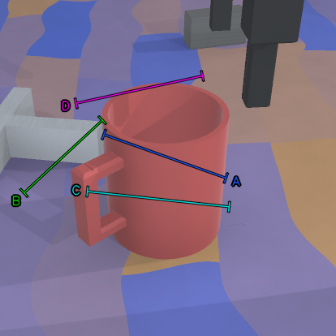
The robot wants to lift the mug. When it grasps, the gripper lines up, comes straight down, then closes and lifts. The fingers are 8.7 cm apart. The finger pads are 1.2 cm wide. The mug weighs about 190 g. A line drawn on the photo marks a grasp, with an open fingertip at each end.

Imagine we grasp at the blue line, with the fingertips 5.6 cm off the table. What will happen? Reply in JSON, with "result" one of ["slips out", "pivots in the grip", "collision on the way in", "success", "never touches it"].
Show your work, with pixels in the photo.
Open fingertips: (103, 134) and (225, 177)
Way in: clear.
The fingers overlap it by 2.7 cm from their tips.
Width at the pads: 7.3 cm
Once gripped, the pads press on it head-on.
Weight: about 190 g
Center of mass: (157, 180), 0.1 cm horizontally from the middle of where it's gripped
The pads can hold that.
Answer: {"result": "success"}
